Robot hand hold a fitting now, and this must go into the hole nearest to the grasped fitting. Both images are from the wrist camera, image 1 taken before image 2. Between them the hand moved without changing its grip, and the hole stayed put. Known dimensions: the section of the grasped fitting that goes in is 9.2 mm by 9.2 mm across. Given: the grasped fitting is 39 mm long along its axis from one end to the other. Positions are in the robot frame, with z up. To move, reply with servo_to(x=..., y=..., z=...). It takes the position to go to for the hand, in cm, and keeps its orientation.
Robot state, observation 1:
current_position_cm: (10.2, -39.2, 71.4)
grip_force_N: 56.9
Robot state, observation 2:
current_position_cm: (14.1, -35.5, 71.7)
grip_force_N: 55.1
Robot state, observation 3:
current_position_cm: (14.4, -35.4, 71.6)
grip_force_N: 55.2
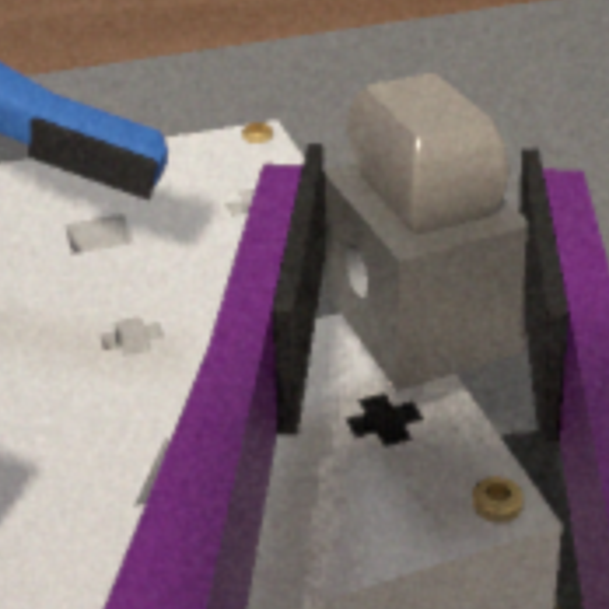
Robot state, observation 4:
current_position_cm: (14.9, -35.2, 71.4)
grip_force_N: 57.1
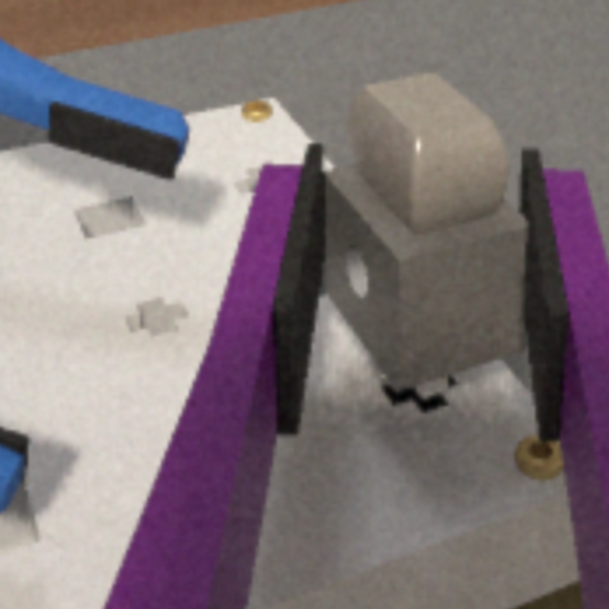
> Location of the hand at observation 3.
(14.4, -35.4, 71.6)
